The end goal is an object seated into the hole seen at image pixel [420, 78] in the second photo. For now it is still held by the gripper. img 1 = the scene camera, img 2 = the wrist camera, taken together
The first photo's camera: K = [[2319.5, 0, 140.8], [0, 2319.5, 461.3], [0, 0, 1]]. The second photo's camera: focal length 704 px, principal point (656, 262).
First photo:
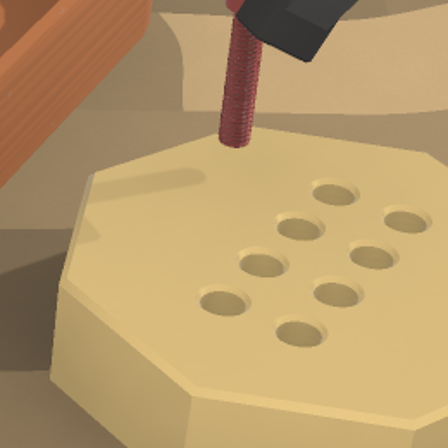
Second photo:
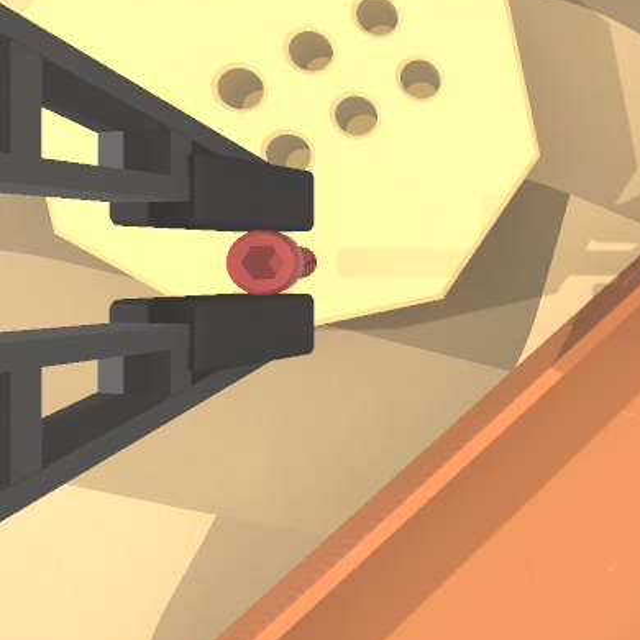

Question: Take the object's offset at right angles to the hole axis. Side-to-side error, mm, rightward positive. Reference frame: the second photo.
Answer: -17.4 mm
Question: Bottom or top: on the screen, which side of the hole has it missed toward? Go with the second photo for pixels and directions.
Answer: bottom
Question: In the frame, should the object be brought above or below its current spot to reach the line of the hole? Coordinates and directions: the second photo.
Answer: Above
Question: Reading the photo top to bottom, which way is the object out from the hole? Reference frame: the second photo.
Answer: Toward the bottom
